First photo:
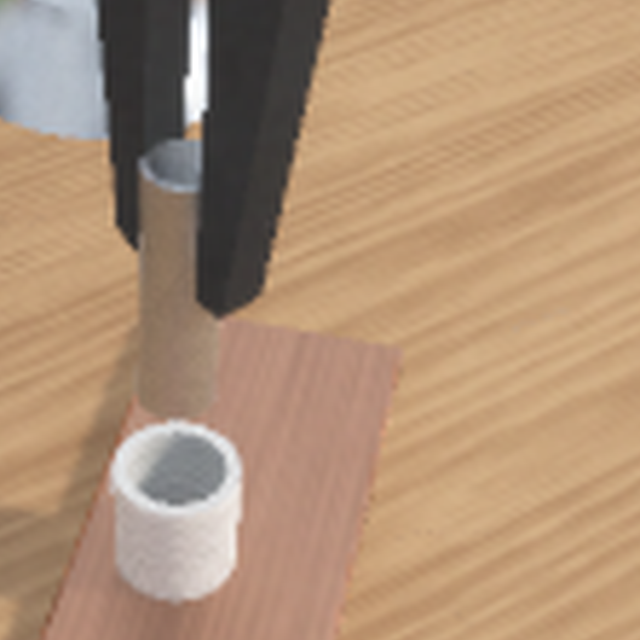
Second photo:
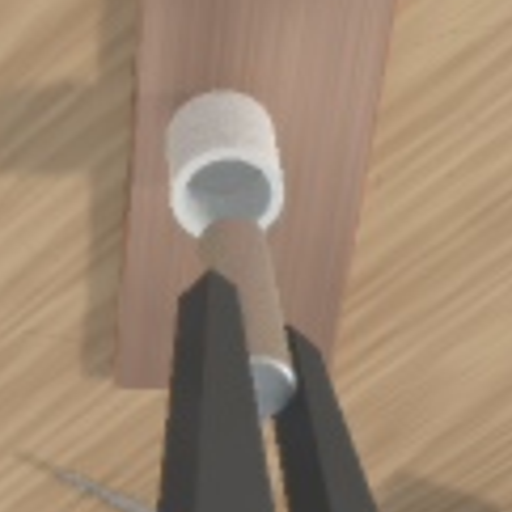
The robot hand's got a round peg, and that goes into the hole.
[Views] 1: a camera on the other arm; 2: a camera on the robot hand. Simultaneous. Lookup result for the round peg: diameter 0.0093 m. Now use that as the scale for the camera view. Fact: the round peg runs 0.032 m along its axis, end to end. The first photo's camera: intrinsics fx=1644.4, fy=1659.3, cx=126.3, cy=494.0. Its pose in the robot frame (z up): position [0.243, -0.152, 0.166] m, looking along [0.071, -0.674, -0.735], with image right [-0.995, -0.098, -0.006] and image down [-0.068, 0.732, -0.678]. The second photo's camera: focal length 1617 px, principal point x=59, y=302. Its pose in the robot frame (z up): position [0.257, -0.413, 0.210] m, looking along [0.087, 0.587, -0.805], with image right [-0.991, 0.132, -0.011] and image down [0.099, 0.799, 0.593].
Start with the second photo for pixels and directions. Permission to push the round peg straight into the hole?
Yes. It's lined up and straight, so push it straight in.
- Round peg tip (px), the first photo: x=175, y=395
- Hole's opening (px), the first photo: x=177, y=467
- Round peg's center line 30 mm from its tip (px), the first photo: x=185, y=179
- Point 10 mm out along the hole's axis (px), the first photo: x=178, y=408
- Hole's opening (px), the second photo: x=227, y=196
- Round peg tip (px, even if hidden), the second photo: x=231, y=243
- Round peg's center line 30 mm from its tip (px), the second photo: x=253, y=379
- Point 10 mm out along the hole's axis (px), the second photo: x=233, y=236
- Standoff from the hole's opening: 12 mm
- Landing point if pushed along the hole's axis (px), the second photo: x=224, y=195
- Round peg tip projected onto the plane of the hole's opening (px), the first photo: x=174, y=466
